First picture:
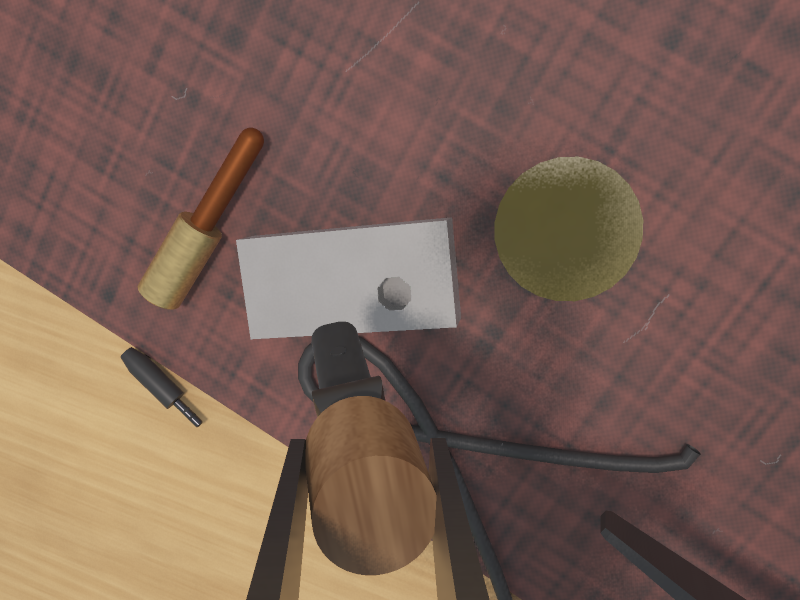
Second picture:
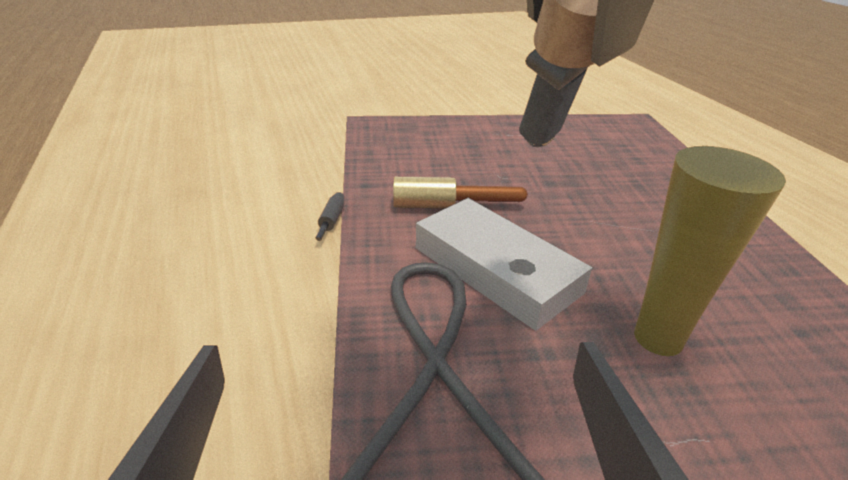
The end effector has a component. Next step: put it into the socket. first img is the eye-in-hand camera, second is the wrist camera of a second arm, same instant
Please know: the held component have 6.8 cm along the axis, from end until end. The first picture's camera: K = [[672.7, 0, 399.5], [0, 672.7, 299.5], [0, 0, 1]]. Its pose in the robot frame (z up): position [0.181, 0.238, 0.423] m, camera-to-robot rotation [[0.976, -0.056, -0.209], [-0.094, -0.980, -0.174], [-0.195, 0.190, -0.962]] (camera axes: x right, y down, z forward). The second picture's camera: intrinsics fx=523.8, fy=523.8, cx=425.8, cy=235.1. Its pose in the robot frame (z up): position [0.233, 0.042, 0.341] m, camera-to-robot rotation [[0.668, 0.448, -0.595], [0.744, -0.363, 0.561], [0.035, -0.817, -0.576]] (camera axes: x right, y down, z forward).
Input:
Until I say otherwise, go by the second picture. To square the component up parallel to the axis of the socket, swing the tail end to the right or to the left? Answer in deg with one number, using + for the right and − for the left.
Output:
-8

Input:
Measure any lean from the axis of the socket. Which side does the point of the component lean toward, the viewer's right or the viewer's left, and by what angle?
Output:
The viewer's left, 8°

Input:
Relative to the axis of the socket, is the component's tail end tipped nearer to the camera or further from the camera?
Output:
Nearer

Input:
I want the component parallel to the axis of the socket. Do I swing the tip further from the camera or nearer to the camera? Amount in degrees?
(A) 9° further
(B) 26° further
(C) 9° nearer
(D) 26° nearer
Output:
D

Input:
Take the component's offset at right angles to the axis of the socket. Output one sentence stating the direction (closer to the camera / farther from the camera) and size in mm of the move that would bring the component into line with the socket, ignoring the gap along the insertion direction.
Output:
Move it 2.4 mm closer to the camera.

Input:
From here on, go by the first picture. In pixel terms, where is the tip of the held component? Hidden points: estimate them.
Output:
[333, 334]

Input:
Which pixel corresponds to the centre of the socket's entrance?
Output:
[394, 294]

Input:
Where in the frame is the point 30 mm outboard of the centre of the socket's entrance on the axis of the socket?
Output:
[374, 311]

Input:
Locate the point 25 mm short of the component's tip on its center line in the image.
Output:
[345, 385]

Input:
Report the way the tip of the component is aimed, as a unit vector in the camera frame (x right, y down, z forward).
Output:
[-0.20, -0.43, 0.88]

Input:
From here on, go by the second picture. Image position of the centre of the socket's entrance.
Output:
[522, 266]

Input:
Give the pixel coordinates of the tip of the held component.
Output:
[535, 142]

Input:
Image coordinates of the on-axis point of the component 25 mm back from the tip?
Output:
[552, 96]

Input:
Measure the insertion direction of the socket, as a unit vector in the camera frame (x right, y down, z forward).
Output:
[-0.04, 0.82, 0.58]

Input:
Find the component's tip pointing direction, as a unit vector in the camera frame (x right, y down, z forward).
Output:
[-0.05, 0.46, 0.88]

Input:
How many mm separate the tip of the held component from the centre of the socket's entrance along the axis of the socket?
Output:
58.6 mm

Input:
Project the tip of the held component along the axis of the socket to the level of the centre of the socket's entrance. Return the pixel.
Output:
[514, 262]

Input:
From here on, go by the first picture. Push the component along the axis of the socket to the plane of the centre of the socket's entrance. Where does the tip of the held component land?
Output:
[382, 294]

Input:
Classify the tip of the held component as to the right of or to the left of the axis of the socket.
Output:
Left
